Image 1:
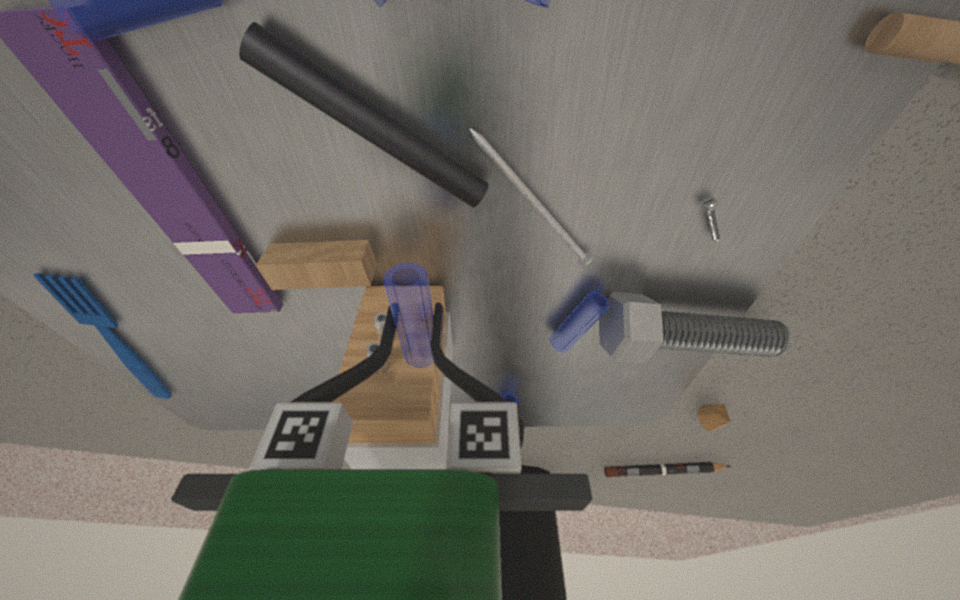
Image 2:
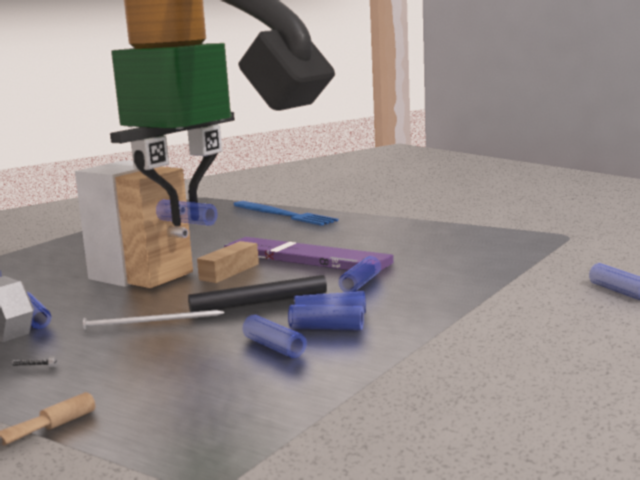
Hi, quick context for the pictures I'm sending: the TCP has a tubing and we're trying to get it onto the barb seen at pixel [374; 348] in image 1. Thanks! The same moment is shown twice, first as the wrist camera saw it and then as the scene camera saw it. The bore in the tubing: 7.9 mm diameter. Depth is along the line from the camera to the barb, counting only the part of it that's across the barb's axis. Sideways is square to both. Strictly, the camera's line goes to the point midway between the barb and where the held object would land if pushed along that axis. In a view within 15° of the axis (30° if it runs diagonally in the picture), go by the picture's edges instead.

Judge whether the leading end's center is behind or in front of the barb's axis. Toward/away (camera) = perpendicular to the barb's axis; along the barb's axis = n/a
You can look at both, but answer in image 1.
In front
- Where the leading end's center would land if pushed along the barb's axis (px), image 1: [422, 357]
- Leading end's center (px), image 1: [421, 353]
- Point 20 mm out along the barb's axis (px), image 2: [205, 212]
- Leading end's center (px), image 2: [163, 209]
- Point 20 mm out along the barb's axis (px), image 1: [361, 314]

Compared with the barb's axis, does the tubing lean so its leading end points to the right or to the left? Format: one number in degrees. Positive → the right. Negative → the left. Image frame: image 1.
0
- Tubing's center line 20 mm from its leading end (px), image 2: [186, 212]
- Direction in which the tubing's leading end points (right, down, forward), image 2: [-0.81, -0.10, 0.59]
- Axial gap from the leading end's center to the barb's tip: 3 mm
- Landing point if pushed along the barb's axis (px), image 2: [160, 209]
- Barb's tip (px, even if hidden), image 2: [182, 209]
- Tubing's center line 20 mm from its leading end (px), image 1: [414, 319]
